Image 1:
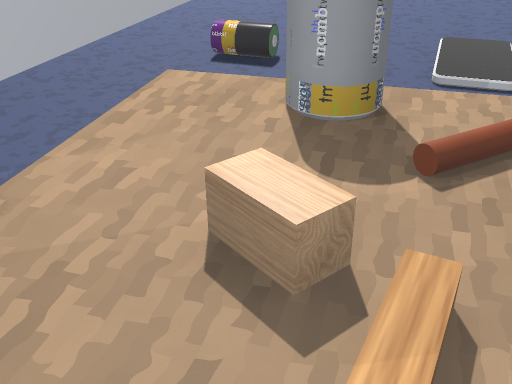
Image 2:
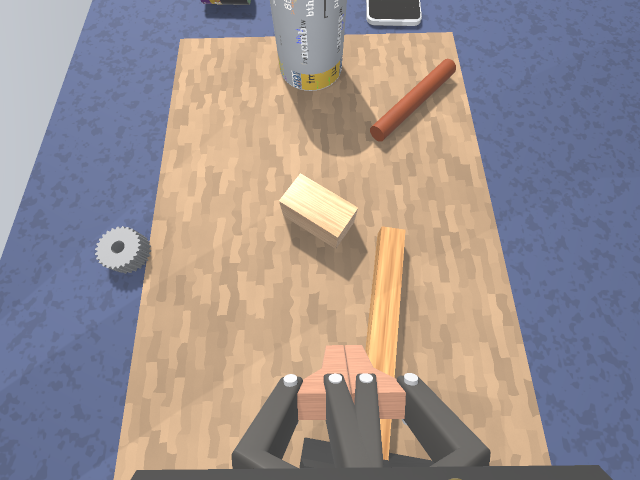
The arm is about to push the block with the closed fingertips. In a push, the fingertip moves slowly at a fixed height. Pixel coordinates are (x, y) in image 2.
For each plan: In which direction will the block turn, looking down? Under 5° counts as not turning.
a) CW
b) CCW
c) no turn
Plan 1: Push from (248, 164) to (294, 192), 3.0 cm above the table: c
